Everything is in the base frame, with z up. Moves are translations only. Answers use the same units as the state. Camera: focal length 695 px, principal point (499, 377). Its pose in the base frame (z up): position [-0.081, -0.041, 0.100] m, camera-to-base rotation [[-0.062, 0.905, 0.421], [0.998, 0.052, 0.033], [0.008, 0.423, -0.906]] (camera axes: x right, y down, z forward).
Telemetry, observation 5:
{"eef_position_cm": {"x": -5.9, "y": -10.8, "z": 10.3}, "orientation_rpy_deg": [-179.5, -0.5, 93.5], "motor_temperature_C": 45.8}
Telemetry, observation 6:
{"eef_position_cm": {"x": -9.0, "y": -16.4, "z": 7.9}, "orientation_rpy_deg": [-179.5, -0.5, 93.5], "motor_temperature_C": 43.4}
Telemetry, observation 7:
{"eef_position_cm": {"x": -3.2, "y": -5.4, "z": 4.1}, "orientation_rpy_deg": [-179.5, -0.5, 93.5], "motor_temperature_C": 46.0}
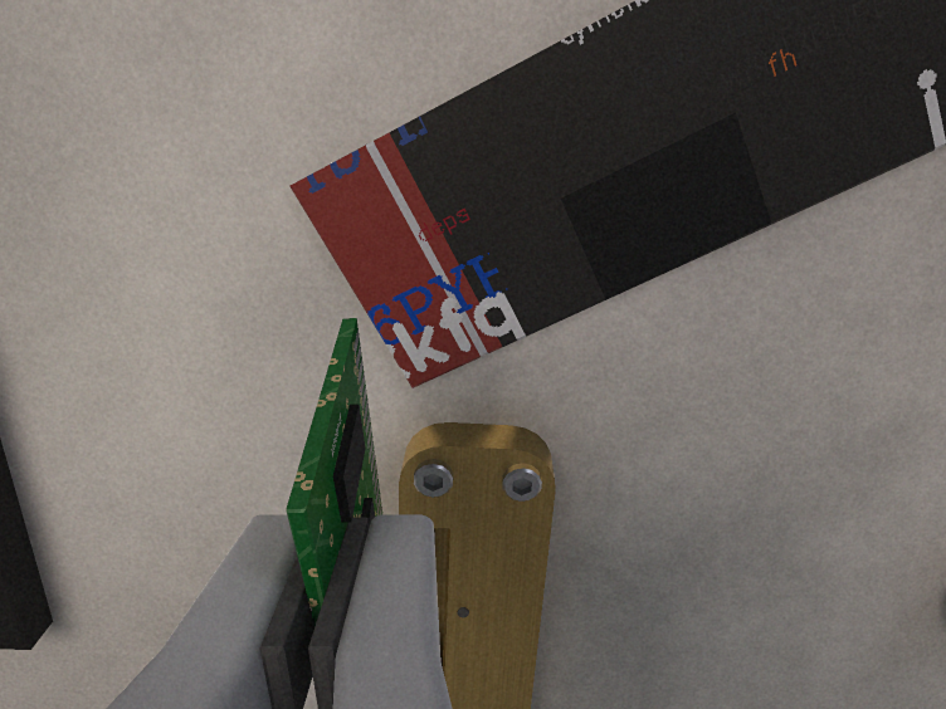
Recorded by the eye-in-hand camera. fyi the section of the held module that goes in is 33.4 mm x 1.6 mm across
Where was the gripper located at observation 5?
{"x": -5.9, "y": -10.8, "z": 10.3}

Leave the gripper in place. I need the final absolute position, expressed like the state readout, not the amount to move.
{"x": -3.2, "y": -5.4, "z": 4.1}

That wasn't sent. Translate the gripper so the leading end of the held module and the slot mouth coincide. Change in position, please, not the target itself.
{"x": 4.3, "y": 0.9, "z": -1.4}
